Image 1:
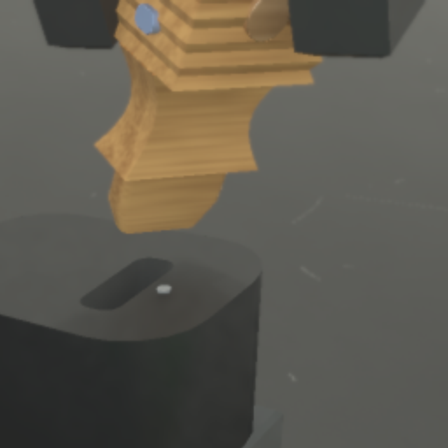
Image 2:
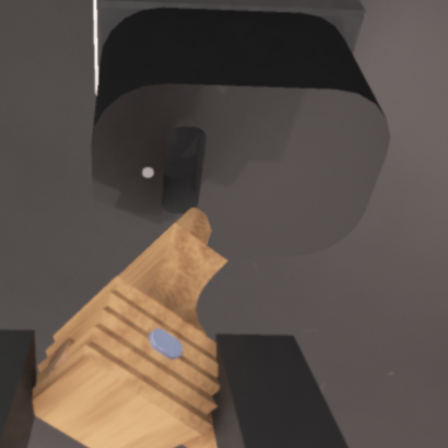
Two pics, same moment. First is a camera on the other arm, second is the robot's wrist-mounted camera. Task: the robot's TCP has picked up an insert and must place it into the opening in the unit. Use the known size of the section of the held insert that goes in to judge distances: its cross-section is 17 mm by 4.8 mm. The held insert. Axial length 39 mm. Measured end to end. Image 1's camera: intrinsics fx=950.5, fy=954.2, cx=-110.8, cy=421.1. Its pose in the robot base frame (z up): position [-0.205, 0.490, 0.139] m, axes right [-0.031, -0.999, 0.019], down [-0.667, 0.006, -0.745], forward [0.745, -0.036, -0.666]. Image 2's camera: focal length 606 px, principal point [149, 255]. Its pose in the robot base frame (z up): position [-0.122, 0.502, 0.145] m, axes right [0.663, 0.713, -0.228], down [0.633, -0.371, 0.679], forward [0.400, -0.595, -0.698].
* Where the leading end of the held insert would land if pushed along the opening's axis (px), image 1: [155, 263]
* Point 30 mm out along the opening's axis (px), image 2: [193, 301]
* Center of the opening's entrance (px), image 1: [127, 282]
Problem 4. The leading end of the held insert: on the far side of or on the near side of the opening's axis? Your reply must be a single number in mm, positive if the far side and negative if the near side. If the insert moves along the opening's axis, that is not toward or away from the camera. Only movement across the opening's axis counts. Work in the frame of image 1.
7
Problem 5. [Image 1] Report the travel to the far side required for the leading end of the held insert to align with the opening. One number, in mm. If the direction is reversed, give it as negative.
-7
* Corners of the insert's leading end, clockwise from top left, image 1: [113, 221], [185, 214], [196, 227], [123, 234]
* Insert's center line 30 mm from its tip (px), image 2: [129, 364]
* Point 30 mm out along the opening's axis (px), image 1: [123, 80]
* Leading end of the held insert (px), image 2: [181, 230]
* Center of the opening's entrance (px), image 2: [183, 172]
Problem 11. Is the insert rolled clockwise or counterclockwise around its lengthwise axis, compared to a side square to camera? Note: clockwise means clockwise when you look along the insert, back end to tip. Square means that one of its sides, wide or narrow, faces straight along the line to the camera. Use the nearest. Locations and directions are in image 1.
Counterclockwise
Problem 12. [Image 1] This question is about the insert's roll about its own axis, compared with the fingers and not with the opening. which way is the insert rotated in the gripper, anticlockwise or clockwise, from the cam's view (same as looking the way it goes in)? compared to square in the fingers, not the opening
clockwise
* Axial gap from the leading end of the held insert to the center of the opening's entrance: 6 mm
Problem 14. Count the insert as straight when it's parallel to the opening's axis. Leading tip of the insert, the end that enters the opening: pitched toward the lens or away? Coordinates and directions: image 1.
Away
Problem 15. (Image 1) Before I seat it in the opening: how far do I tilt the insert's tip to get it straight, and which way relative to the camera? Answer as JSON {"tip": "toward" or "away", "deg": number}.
{"tip": "toward", "deg": 9}
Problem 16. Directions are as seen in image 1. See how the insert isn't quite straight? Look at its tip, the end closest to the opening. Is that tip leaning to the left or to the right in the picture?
Left
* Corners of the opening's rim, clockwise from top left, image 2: [167, 125], [208, 127], [196, 213], [160, 213]
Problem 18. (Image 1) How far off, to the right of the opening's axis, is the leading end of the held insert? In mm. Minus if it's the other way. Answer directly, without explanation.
4
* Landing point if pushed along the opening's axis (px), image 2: [179, 206]
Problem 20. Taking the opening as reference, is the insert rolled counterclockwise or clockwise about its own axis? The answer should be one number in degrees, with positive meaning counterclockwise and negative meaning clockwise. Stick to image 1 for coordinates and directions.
-31
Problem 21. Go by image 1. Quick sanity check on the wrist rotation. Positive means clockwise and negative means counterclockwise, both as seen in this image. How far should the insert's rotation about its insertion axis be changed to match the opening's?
-31°
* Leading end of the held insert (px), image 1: [155, 224]
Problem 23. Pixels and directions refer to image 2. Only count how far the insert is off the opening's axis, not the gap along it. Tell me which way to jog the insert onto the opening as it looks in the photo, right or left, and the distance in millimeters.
Right, 1 millimeter
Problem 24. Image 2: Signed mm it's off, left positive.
1 mm
